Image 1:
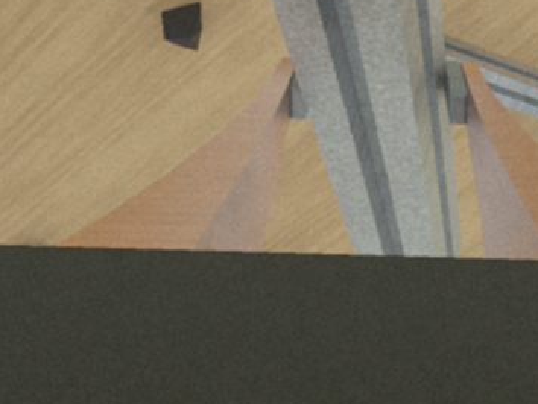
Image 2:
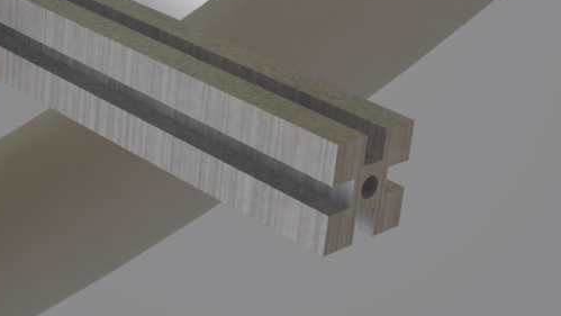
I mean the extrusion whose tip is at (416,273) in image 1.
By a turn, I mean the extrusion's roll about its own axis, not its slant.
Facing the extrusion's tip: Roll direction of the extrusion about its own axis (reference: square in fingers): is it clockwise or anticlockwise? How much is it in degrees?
Anticlockwise, 13.4 deg
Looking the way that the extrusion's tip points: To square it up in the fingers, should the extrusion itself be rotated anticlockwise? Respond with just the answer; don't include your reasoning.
Yes
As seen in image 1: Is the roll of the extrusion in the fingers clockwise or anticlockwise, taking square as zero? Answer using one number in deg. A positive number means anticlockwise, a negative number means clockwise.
-13.4
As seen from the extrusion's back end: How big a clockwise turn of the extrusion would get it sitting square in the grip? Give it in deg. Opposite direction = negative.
-13.4
